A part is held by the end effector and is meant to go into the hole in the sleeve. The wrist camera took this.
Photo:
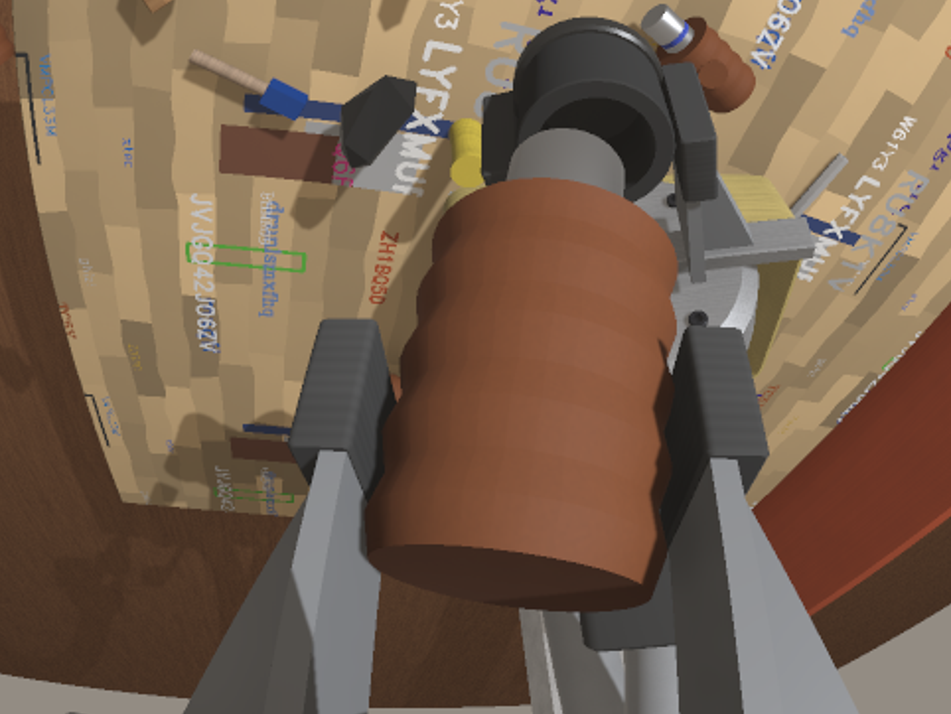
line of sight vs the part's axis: 43°

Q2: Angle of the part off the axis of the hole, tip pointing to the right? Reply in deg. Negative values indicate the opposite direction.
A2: 7

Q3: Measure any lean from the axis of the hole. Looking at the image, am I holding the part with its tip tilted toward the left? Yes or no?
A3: No
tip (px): [567, 169]
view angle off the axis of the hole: 32°

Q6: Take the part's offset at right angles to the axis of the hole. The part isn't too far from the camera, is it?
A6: No, it isn't.

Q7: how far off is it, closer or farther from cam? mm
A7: closer, 2.8 mm
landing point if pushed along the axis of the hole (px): [566, 138]
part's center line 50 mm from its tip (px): [529, 434]
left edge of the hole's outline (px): [536, 153]
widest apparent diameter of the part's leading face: 109 px
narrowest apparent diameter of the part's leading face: 77 px
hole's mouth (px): [596, 149]

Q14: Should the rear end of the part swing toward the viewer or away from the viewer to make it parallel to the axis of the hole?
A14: toward

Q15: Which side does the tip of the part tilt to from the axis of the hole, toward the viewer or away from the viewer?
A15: toward
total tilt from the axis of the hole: 12°
